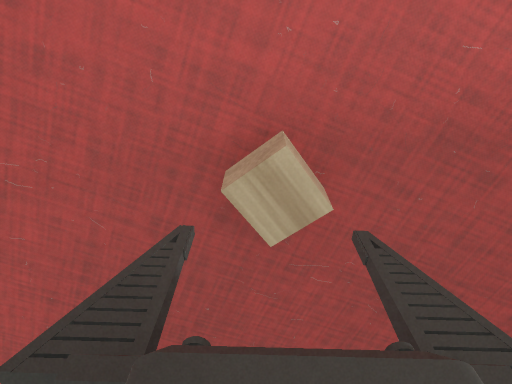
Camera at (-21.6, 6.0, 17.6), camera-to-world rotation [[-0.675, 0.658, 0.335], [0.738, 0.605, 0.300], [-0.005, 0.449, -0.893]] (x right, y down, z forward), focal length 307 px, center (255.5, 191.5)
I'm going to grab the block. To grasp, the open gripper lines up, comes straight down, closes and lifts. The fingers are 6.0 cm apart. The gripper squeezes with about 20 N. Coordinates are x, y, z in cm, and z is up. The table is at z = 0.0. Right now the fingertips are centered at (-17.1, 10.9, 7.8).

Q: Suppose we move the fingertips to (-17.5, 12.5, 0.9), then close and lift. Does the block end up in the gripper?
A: No
